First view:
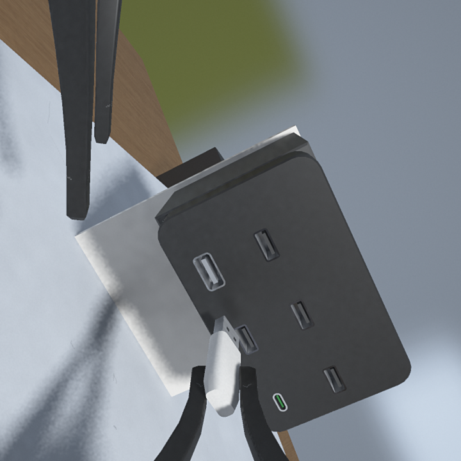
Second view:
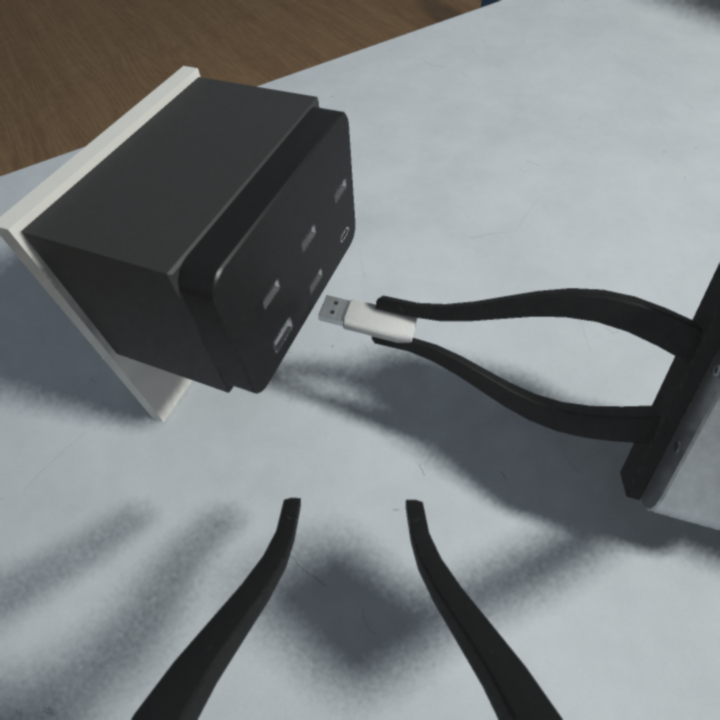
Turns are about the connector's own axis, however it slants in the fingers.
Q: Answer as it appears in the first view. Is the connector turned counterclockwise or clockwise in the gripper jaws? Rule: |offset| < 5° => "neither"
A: Counterclockwise
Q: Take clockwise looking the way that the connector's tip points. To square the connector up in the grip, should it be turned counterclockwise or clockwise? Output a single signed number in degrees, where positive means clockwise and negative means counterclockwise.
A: +32
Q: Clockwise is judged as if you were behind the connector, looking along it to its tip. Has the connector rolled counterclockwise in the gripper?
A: Yes
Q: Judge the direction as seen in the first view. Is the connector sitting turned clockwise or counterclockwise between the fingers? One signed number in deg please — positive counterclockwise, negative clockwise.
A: +32
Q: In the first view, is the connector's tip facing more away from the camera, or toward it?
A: Away
